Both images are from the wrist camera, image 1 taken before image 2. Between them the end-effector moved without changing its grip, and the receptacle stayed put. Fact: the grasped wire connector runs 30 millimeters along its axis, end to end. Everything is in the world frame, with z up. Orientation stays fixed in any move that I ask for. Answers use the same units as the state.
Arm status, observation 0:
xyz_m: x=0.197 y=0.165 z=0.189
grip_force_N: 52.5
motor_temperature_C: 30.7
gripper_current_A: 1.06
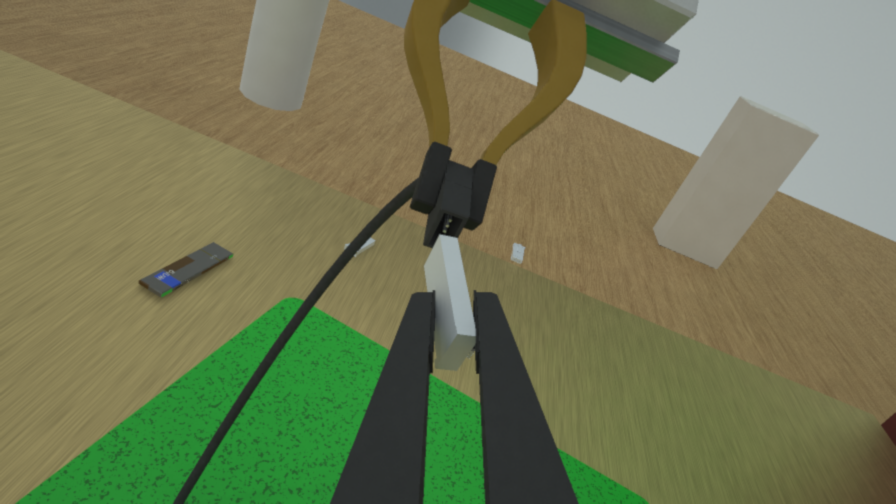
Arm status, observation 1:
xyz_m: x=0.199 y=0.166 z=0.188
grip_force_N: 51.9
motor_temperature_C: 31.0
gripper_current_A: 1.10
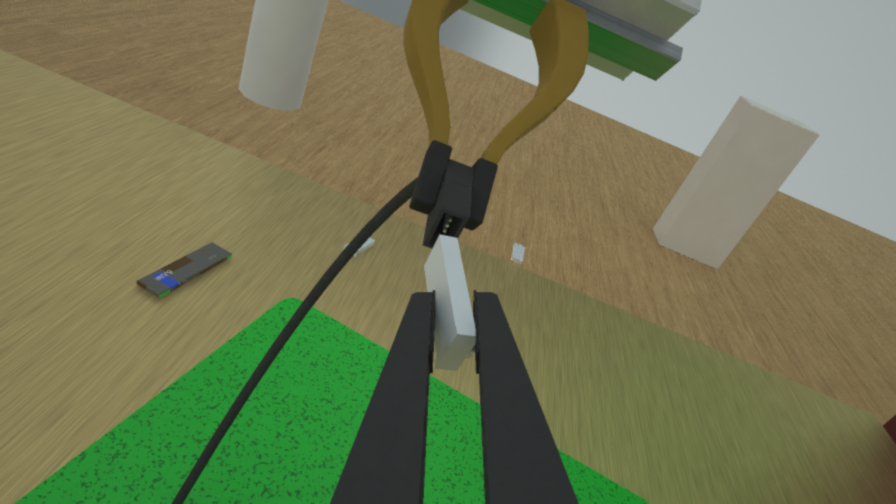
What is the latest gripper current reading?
1.10 A
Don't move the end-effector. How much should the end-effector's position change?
x=0.000 y=0.000 z=0.000
